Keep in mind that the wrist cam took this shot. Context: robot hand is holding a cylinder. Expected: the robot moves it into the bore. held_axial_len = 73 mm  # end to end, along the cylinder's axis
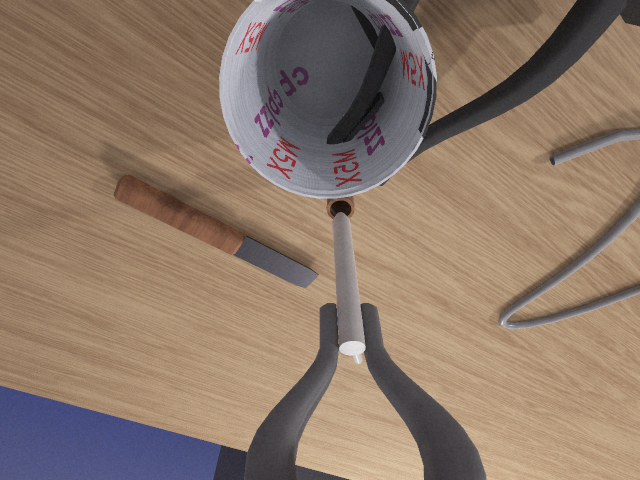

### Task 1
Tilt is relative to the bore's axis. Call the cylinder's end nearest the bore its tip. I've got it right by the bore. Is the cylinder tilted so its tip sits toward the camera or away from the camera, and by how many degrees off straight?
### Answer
Tip toward the camera, 2°

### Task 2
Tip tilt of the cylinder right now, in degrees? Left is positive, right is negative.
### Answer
+2°

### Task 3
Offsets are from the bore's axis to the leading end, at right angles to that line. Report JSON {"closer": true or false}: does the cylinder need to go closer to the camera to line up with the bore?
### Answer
{"closer": true}
